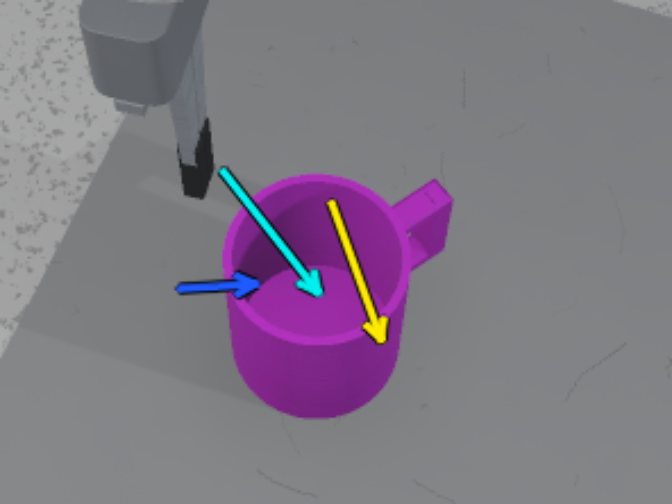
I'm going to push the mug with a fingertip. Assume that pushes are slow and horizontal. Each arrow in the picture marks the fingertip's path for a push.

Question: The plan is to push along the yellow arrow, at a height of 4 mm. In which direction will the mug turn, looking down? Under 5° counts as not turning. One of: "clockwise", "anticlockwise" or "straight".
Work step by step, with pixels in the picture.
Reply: The push goes from (331, 203) to (381, 339).
In the picture, it goes mostly down.
The center of mass is at (328, 297). Projected to the push's height, it's at (327, 326).
The push's line passes right of the center of mass.
Pushing down, right of the center of mass, turns it clockwise.
Answer: clockwise
